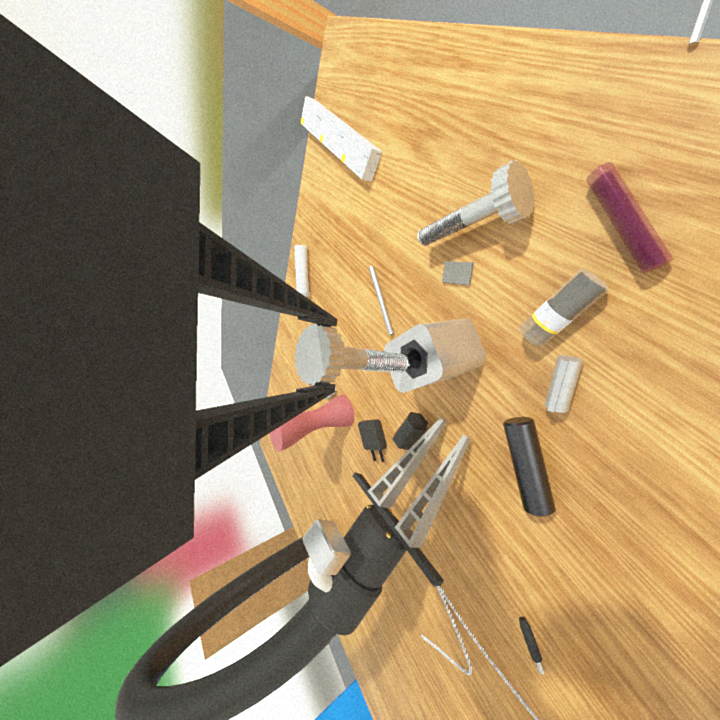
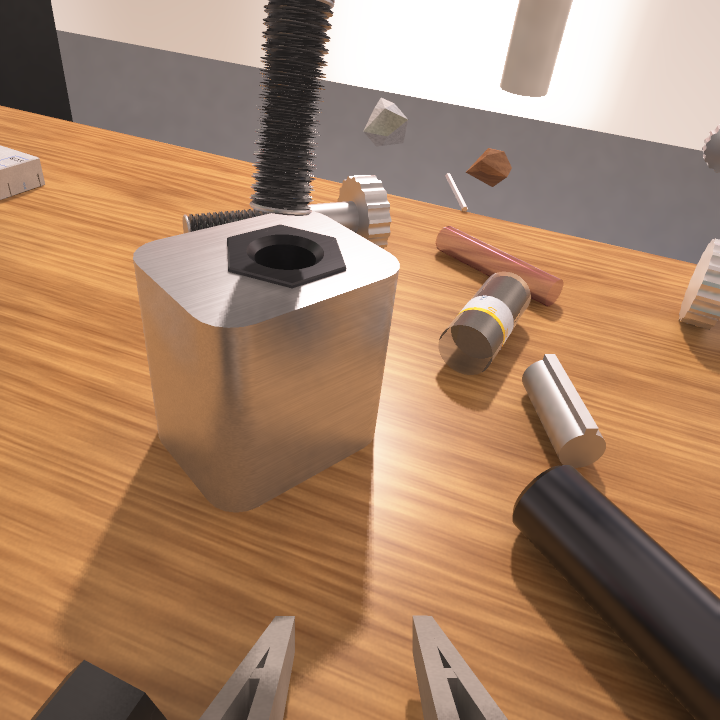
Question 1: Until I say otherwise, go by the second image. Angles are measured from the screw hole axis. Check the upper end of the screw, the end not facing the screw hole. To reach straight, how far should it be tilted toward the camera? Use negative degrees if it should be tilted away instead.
15°

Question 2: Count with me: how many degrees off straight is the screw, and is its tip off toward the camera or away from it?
15 degrees, toward the camera.

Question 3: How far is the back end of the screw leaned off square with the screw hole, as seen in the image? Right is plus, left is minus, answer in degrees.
4°

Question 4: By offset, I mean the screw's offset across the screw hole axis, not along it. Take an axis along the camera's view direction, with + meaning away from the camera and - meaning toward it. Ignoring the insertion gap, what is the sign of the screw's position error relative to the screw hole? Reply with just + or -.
-

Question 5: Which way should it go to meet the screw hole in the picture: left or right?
Right
